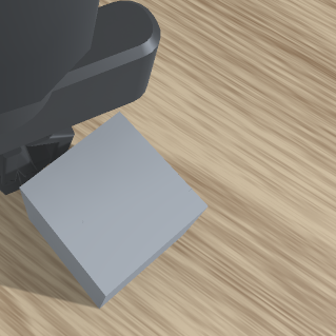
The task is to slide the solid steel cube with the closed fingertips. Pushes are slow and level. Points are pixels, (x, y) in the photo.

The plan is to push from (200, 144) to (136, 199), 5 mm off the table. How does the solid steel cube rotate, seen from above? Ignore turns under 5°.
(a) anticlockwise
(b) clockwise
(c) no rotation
c
